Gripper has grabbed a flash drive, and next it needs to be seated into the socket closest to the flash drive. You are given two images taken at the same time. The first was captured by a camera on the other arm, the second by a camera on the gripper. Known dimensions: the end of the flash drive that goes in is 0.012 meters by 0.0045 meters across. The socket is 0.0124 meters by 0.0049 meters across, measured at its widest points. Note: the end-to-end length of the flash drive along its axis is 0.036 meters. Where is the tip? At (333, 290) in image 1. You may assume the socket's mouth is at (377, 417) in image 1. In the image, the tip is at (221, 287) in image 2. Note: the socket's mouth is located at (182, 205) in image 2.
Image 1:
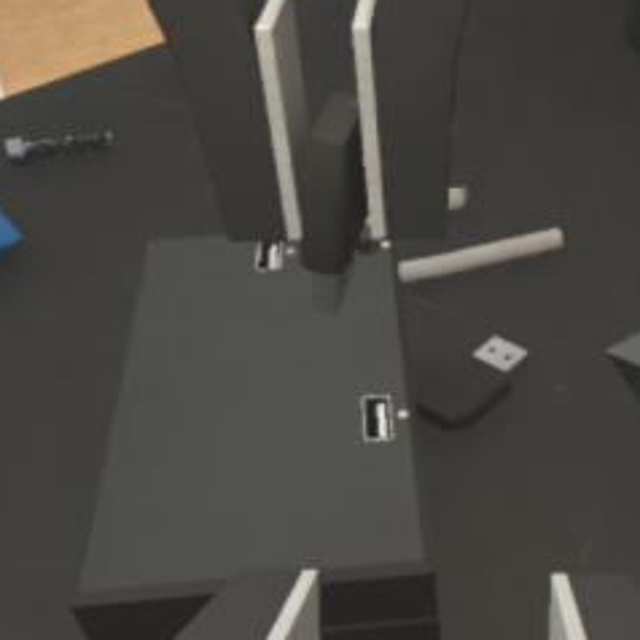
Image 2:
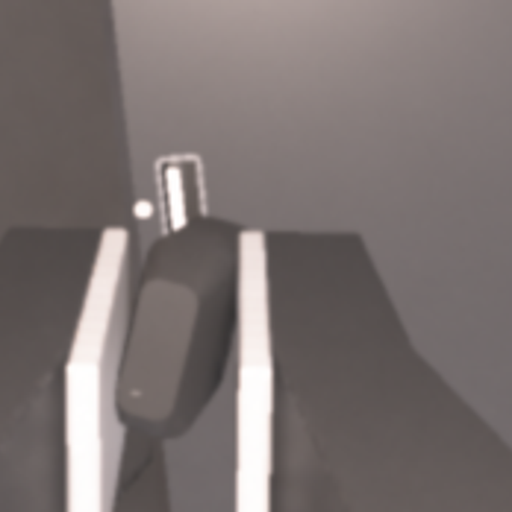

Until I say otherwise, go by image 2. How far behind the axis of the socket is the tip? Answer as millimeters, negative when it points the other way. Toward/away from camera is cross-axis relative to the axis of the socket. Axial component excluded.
0.6
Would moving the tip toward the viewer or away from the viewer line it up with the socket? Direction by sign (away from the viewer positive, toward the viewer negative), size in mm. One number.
-0.6
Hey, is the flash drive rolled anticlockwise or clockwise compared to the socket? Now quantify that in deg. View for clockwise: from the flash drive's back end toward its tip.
Clockwise, 19°
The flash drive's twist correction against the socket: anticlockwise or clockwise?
The twist correction is anticlockwise.
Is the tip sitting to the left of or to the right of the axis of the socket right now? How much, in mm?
Right, 5.7 mm
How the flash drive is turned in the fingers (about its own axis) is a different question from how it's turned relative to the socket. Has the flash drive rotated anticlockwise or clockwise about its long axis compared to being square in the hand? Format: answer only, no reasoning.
Clockwise
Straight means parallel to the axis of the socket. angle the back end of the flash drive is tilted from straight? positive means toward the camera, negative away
+9°
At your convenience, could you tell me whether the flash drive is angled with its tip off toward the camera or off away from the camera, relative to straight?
Away
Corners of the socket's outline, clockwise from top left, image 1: (364, 398), (387, 396), (391, 437), (366, 439)
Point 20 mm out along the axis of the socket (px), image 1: (369, 339)
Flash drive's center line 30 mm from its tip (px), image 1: (337, 149)
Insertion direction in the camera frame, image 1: [0.02, 0.68, 0.74]
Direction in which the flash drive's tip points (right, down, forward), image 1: [-0.12, 0.54, 0.83]
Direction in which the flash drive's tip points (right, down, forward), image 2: [0.17, -0.02, 0.99]
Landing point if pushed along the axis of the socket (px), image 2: (225, 214)
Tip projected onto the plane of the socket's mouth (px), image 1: (350, 414)
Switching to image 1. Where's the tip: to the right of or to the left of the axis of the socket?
Left
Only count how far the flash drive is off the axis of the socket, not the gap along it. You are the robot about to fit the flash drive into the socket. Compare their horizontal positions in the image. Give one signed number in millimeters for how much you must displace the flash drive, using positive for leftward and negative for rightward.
-5.3 mm
